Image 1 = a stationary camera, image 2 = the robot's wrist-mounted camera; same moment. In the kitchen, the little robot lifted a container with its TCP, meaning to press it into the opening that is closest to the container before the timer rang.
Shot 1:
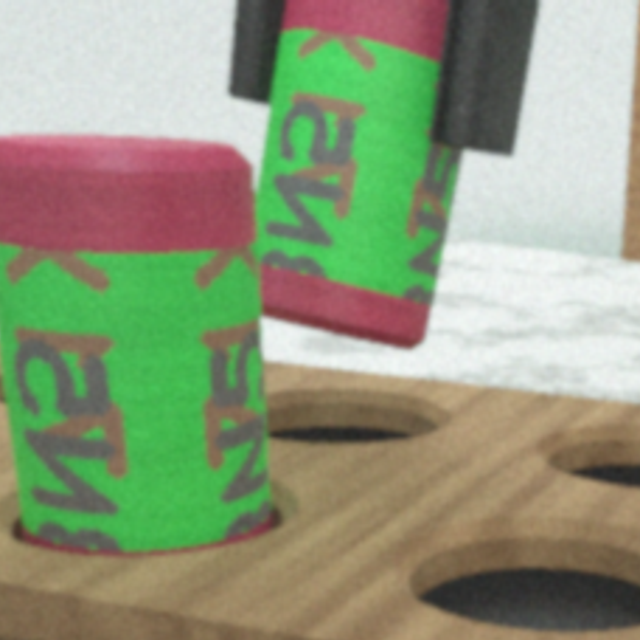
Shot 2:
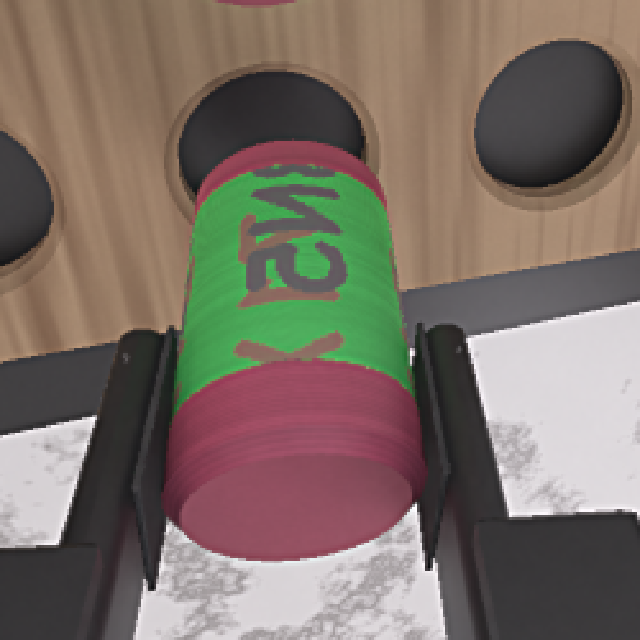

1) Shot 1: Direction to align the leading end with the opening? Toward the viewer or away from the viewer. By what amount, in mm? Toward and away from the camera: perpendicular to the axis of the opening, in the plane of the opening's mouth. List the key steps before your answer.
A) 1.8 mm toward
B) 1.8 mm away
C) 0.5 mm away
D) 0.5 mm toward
Shot 1: leading end at (331, 333), opening at (337, 414)
Shot 2: leading end at (292, 204), opening at (276, 164)
Let g be the gap along the axis, d the offset away from shot 1's camera, and s the offset to the right in shot 1
s ≈ -0.6 mm
In shot 1 it looks 12.3 mm out along the axis: 0.97 g + 0.24 d = 12.3
In shot 2 it looks 6.7 mm out along the axis: 0.44 g + 0.83 d + 0.35 s = 6.7
Solving: g = 12.2 mm, d = 1.8 mm
Answer: A

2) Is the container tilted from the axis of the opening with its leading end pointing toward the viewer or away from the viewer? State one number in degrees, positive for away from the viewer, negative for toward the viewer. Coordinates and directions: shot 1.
-10
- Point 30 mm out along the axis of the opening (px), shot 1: (332, 212)
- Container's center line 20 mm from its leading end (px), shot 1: (355, 199)
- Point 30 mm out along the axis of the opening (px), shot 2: (296, 260)
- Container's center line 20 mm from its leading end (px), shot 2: (294, 304)
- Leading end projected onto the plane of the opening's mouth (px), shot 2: (285, 169)
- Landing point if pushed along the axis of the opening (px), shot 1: (333, 411)

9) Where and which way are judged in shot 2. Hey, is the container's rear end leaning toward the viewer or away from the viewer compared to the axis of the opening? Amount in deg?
14° away

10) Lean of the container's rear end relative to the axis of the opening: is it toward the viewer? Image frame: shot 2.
No
